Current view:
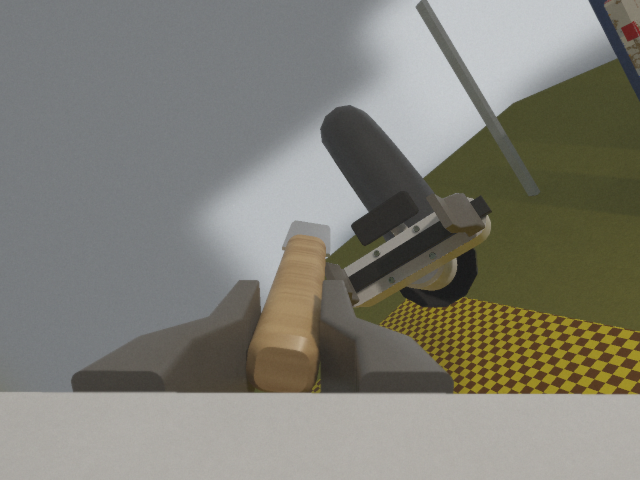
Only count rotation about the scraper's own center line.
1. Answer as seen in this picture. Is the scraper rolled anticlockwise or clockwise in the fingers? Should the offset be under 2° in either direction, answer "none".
Clockwise
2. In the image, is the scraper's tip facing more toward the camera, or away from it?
Away
